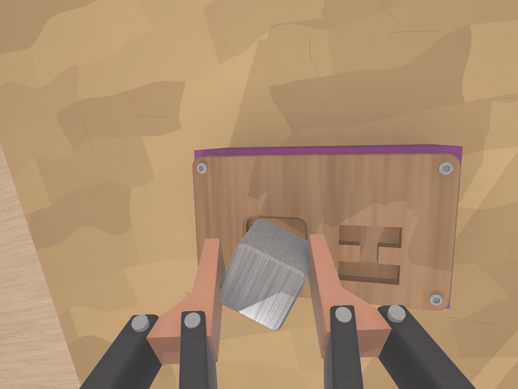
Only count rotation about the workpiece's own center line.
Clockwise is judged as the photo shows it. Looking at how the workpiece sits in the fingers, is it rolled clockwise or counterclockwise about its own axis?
Clockwise
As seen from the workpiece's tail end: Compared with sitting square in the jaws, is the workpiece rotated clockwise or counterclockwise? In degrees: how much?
Clockwise, 25°
